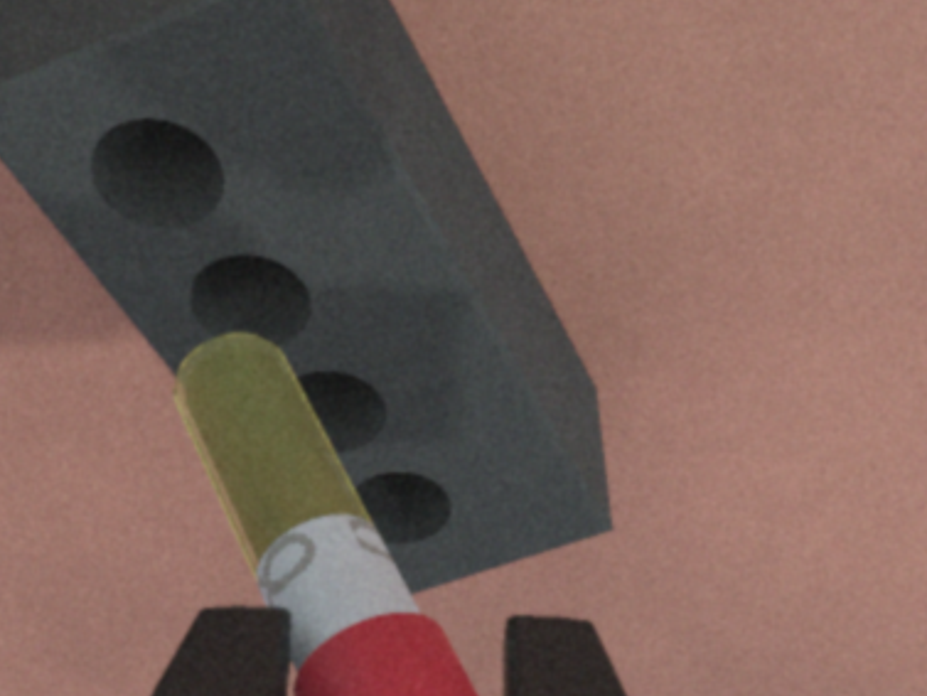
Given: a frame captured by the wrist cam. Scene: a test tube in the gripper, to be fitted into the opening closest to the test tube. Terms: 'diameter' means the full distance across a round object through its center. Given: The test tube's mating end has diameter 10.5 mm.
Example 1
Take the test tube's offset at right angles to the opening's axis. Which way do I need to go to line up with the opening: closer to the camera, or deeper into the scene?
Deeper into the scene.
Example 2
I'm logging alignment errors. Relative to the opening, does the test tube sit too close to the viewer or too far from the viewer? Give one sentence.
It sits too close to the viewer.
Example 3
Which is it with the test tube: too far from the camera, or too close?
Too close to the camera, 1.8 mm.
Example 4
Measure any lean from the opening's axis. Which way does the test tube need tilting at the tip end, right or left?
Right
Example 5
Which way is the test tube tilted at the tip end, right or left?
Left
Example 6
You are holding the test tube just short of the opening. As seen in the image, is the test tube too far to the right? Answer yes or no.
No
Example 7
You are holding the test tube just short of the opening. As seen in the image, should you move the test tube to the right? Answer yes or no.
Yes
